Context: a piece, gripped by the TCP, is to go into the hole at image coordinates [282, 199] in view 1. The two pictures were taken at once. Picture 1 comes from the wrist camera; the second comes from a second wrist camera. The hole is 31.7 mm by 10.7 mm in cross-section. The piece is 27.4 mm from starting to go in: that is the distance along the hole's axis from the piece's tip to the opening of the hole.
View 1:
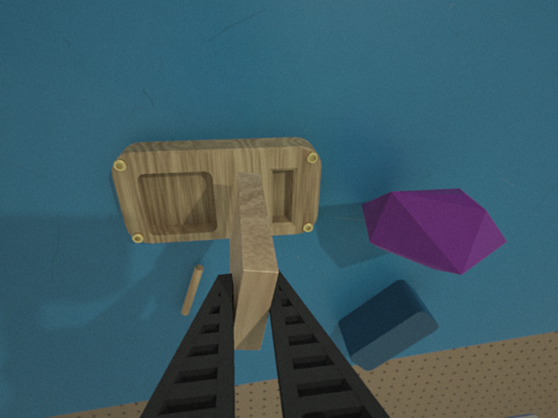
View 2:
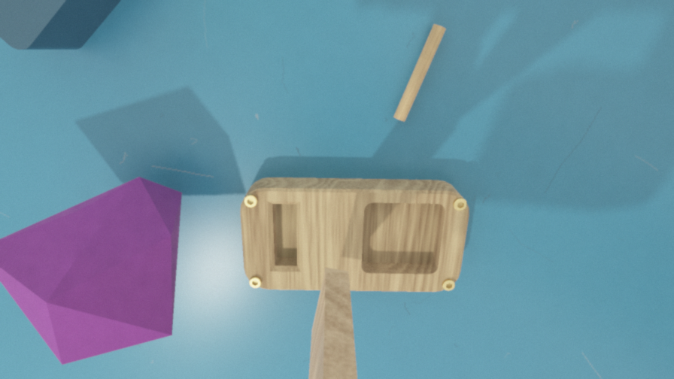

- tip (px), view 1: (244, 204)
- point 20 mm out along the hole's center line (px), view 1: (288, 219)
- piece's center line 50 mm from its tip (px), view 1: (250, 286)
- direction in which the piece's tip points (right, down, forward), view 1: [-0.12, -0.49, 0.86]
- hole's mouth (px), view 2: (284, 237)
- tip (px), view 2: (329, 301)
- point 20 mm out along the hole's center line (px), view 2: (279, 260)
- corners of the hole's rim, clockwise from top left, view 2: (271, 205), (296, 205), (296, 268), (274, 267)
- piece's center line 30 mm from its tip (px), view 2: (329, 358)
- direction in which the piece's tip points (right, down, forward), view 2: [0.00, -0.34, 0.94]
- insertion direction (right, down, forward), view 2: [0.00, -0.34, 0.94]
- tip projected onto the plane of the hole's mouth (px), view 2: (329, 264)
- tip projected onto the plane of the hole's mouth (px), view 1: (242, 177)
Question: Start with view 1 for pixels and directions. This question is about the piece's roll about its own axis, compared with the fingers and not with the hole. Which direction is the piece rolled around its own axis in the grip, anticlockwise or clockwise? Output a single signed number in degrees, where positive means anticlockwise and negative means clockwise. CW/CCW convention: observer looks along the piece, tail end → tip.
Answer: -11
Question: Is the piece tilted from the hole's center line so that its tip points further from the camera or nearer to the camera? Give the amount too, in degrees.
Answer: 0 degrees
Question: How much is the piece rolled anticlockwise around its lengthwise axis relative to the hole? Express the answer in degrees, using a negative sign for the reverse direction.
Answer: -10
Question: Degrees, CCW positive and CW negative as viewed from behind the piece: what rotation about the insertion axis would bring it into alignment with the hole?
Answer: 10°
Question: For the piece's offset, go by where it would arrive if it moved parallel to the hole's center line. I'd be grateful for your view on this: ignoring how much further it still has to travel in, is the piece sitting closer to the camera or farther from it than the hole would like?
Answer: closer
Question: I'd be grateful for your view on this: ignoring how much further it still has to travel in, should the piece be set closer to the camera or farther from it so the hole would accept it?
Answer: farther
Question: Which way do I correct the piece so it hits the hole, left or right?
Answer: right
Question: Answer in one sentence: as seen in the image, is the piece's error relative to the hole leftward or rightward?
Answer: Its error is leftward.
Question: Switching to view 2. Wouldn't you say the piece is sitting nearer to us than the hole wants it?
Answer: No
